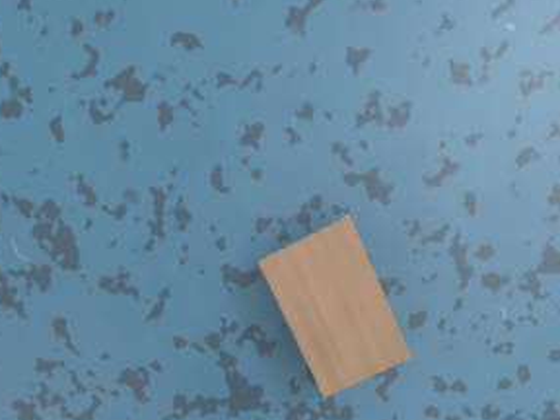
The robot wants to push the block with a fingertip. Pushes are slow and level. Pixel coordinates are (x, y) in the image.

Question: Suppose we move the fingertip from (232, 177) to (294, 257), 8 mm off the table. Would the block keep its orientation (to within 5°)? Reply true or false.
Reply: true

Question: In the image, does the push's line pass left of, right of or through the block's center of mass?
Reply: Through it
